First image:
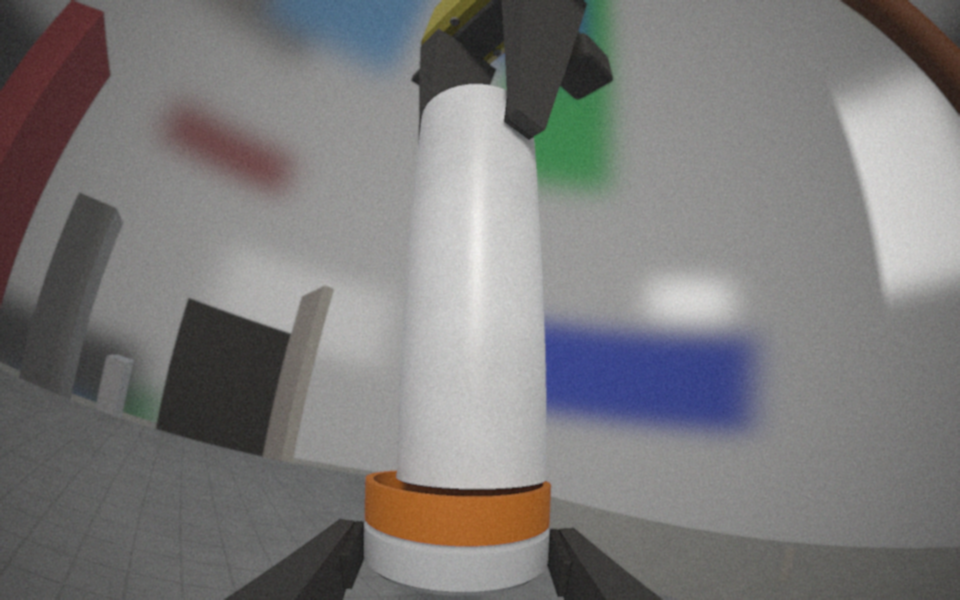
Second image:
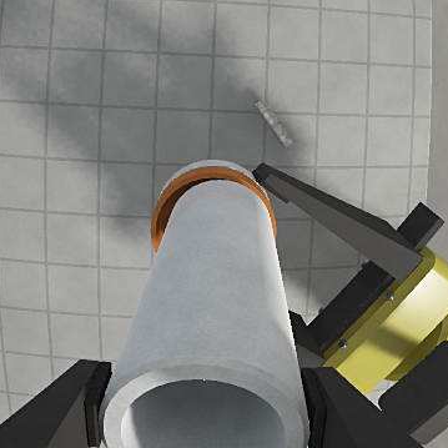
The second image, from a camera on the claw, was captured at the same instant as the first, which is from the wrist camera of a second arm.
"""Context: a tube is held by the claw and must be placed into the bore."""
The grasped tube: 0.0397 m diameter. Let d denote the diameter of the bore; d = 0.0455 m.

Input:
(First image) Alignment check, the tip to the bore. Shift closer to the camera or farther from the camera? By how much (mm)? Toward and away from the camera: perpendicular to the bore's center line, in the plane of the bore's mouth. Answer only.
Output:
Farther, 1 mm
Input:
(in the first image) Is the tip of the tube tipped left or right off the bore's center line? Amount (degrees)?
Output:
Right, 1.3°
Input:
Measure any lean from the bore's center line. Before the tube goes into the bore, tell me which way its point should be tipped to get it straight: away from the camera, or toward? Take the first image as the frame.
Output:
Away
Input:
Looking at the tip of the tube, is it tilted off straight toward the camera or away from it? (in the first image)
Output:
Toward
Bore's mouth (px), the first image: (458, 481)
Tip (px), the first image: (471, 478)
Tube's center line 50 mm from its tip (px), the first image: (473, 300)
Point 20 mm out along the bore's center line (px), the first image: (461, 408)
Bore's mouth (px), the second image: (213, 233)
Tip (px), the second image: (220, 228)
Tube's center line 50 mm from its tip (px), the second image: (215, 285)
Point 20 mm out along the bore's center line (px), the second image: (213, 253)
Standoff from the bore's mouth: 1 mm
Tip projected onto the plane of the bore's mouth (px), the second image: (220, 227)
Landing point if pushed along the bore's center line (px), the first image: (471, 482)
